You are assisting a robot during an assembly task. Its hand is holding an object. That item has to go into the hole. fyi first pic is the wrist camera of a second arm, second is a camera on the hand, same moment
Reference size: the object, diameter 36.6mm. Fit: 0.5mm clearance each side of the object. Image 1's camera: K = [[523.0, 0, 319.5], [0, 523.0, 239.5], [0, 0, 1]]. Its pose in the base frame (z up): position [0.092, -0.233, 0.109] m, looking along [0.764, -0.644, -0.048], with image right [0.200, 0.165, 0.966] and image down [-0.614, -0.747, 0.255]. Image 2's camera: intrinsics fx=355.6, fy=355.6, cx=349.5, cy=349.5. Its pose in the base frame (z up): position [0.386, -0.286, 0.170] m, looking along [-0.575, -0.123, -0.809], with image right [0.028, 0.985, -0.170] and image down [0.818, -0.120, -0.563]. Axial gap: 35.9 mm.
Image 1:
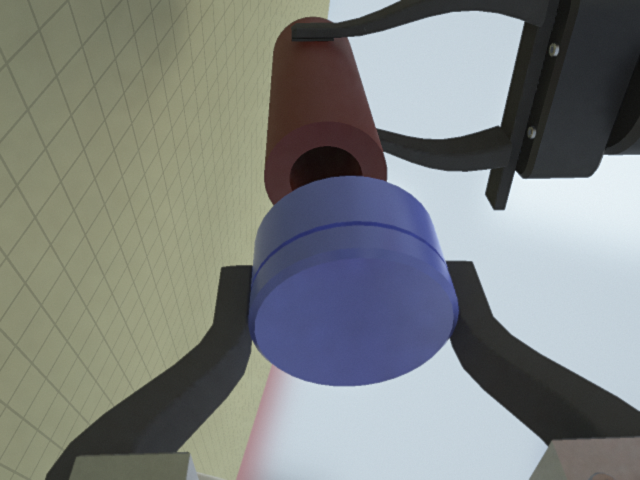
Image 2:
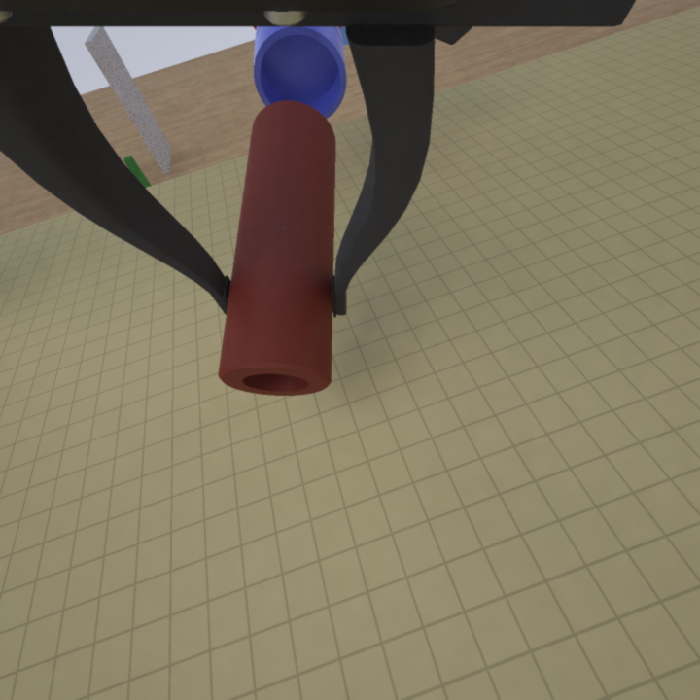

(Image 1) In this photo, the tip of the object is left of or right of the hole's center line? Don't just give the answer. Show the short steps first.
Tip at (326, 179), hole at (345, 251)
Gap along the axis ≈ 35.9 mm
Pushed straight in, it lands at (333, 263)
Its miss has a component of 13.0 px left
Scale that way ≈ 4.15 px/mm
Offset = 13.0 / 4.15 = 3.1 mm
=> Left
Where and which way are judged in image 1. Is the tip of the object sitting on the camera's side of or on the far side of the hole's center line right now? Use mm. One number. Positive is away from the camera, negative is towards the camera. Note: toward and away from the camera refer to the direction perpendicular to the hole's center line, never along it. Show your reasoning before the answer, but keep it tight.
Image 1: tip at (326, 179), hole at (345, 251)
Image 2: tip at (294, 142), hole at (300, 81)
Let g be the gap along the axis, d the offset away from image 1's camera, and s the offset to the right in image 1
s ≈ -3.1 mm
In image 1 it looks 21.7 mm out along the axis: 0.68 g - 0.74 d - 0.01 s = 21.7
In image 2 it looks -3.5 mm across the axis (right is positive): -1.0 d = -3.5
Solving: g = 35.7 mm, d = 3.5 mm
=> 3.5
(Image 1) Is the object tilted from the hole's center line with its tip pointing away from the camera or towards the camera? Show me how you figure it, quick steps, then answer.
Tip at (326, 179)
50 mm back along its center line: (318, 110)
If it were straight, that would be at (319, 101)
The difference has a component of 8.4 px away from the camera
At about 2.5 px/mm, that's 8.4 / 2.5 = 3.4 mm
Its rear end leans asin(3.4 / 50) = 4° that way, so its tip points towards the camera
=> Towards
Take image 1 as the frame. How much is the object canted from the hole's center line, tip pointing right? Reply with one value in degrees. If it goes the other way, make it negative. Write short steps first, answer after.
Tip at (326, 179)
50 mm back along its center line: (318, 110)
If it were straight, that would be at (319, 101)
The difference has a component of 1.9 px left
At about 2.71 px/mm, that's 1.9 / 2.71 = 0.7 mm
Its rear end leans asin(0.7 / 50) = 1° that way, so its tip points right
=> 1
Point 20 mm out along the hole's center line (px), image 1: (339, 200)
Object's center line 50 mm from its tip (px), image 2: (287, 235)
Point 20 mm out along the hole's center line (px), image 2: (301, 111)
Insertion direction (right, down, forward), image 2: [-0.07, -0.93, 0.36]
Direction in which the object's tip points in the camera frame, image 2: [0.00, -0.93, 0.36]
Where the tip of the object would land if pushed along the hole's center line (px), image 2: (293, 88)
